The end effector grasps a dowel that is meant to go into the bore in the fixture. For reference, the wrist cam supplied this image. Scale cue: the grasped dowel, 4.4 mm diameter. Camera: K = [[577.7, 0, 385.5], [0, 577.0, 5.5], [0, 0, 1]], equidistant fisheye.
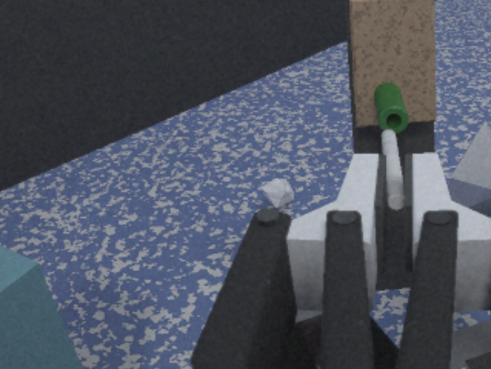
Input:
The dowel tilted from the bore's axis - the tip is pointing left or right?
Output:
right

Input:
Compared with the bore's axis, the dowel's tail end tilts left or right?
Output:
left

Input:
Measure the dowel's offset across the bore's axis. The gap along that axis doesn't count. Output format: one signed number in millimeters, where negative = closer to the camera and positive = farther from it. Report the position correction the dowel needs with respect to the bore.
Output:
-4.3

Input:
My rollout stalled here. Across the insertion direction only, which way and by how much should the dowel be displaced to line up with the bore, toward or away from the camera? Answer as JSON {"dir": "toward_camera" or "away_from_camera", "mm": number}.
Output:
{"dir": "toward_camera", "mm": 4.3}

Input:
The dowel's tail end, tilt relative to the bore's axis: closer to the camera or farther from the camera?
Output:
closer

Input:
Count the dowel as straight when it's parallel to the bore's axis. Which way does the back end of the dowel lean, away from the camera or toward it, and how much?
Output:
Toward the camera, 6 degrees.
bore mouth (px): [393, 120]
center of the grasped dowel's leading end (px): [388, 135]
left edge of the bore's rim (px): [386, 122]
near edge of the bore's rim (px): [392, 113]
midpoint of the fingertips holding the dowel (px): [396, 187]
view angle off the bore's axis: 24 degrees
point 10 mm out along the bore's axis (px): [397, 134]
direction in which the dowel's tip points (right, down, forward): [-0.04, -0.12, 0.99]
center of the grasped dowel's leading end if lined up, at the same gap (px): [394, 121]
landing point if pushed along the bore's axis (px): [388, 135]
